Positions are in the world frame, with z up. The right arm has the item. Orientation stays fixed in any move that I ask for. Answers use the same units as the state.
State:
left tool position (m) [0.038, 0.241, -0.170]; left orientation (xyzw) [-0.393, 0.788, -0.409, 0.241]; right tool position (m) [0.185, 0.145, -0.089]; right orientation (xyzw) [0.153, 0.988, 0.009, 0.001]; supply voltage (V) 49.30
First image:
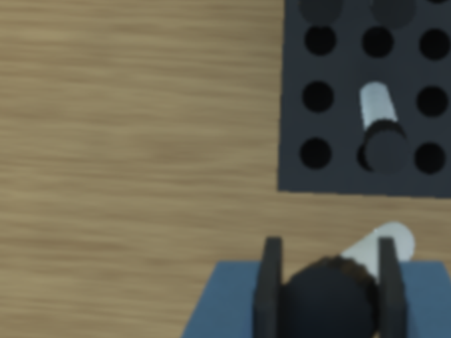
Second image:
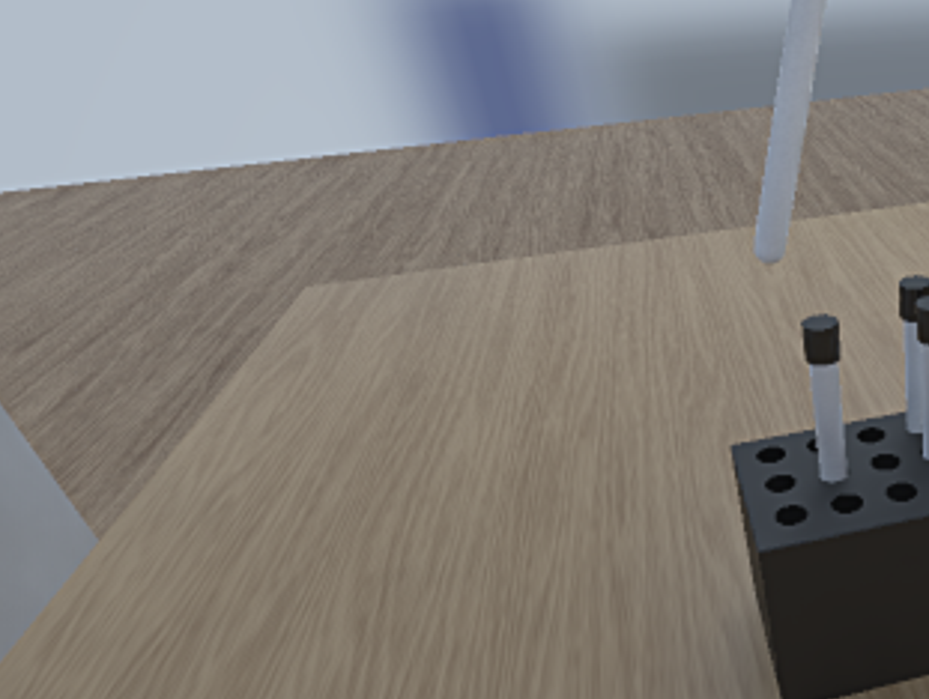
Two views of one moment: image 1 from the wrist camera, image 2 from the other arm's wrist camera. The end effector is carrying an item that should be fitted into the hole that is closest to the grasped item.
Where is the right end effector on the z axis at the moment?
-0.089 m
